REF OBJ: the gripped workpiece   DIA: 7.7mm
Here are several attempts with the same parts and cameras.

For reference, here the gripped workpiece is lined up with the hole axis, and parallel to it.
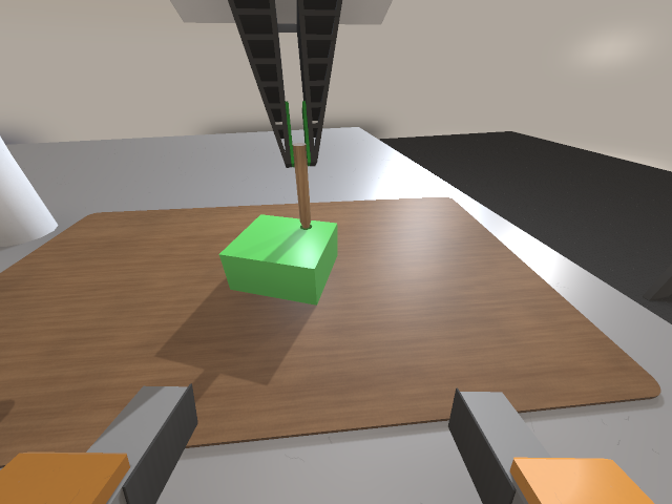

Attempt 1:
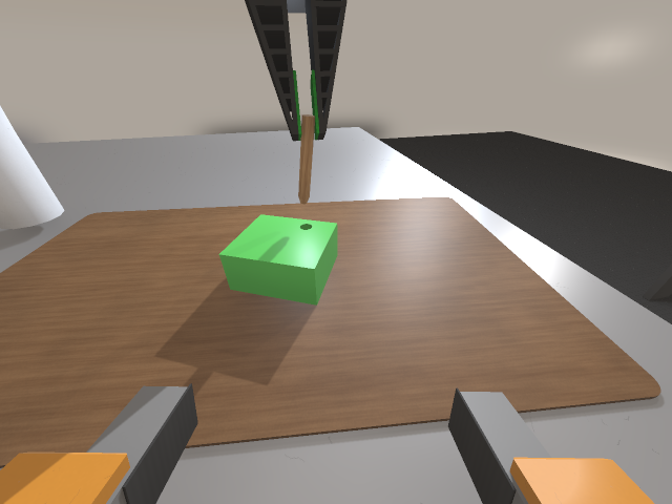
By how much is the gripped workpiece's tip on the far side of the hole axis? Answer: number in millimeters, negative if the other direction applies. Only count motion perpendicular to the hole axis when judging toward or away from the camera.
8.6
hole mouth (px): (306, 226)

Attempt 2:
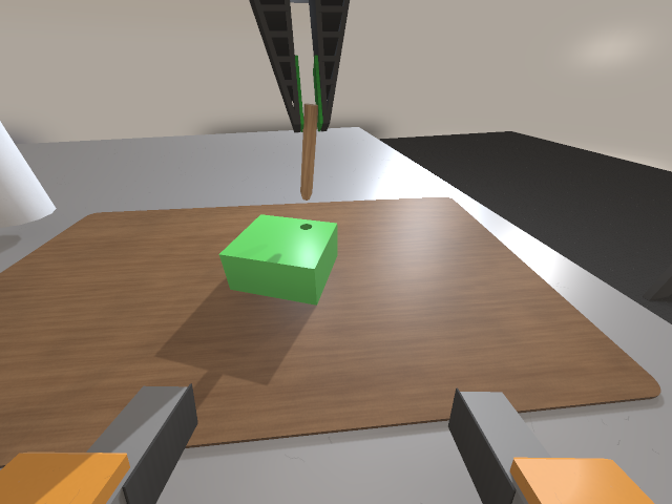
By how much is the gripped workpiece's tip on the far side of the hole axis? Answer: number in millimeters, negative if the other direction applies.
0.3
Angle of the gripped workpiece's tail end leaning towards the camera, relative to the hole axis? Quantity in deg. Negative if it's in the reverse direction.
0
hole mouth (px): (306, 226)

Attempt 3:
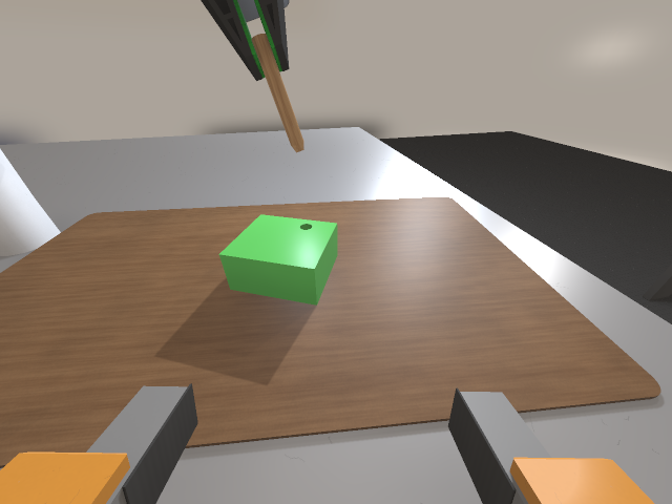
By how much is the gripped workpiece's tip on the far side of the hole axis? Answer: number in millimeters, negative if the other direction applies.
-6.6
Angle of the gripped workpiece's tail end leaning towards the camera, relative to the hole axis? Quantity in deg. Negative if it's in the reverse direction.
-13
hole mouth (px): (306, 226)

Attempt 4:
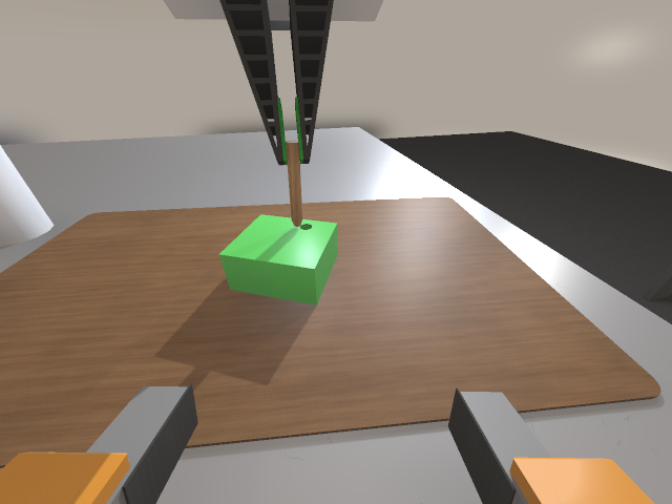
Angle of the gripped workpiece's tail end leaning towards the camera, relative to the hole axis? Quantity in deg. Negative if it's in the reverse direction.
-1
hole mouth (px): (306, 226)

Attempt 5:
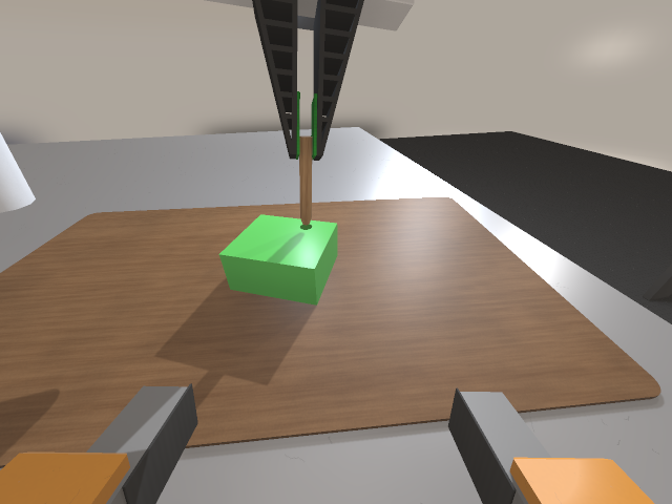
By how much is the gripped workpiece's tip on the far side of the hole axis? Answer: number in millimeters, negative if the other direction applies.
-3.4
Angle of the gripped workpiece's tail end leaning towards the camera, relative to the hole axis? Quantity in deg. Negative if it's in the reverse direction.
-6
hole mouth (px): (306, 226)

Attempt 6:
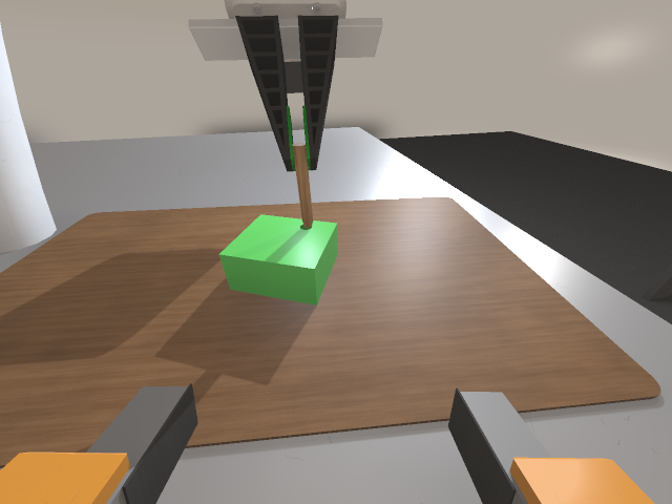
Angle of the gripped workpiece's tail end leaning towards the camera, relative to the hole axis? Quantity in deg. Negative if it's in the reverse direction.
0
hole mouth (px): (306, 226)

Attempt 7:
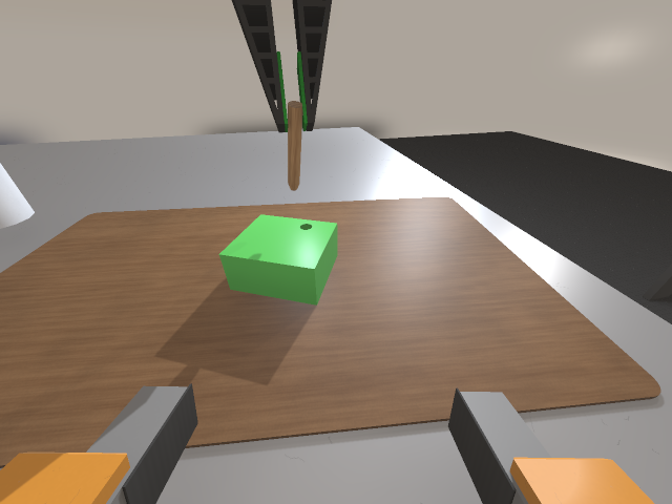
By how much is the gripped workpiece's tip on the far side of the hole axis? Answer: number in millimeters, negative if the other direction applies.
9.6
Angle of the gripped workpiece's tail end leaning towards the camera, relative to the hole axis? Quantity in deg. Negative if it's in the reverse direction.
19
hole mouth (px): (306, 226)
